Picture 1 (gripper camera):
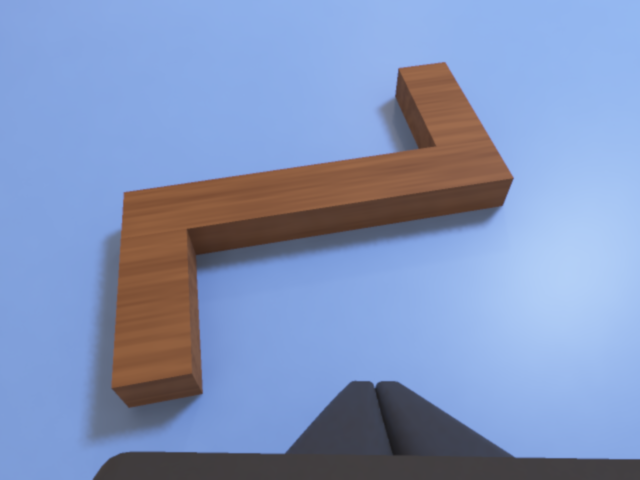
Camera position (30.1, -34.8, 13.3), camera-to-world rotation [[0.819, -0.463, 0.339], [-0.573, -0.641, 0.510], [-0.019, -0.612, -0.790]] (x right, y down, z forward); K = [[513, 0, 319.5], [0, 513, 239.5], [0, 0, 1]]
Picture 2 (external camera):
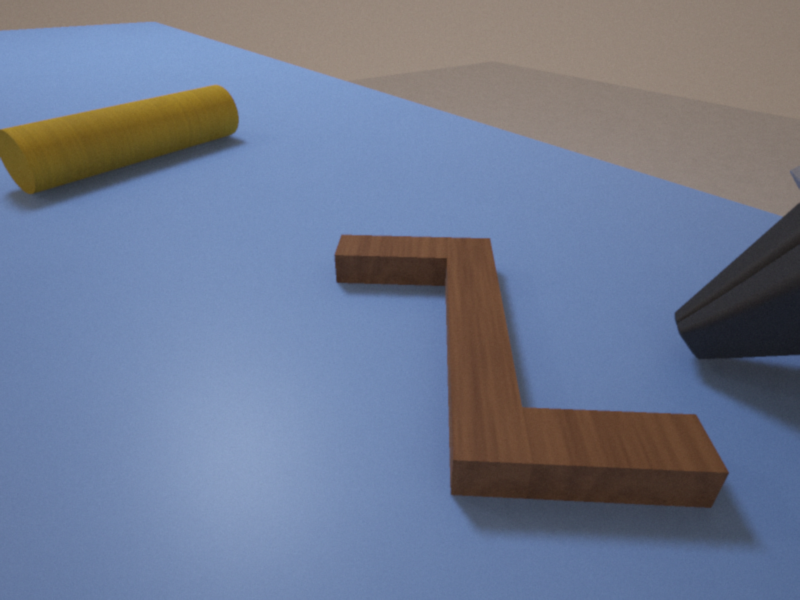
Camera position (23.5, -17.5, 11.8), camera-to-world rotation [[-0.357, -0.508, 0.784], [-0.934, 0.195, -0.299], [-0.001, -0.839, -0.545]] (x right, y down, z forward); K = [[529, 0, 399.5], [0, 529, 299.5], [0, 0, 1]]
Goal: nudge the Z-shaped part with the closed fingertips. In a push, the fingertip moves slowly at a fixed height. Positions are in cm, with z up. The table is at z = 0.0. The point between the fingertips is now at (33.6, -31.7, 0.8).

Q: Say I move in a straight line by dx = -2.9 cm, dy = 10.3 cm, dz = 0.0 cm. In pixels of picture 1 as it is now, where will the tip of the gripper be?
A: (108, 203)

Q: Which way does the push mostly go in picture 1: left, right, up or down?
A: left

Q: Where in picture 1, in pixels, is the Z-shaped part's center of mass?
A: (319, 199)

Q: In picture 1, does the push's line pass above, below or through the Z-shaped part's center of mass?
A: Below it

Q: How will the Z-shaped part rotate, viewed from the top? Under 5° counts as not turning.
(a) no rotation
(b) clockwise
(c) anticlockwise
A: b
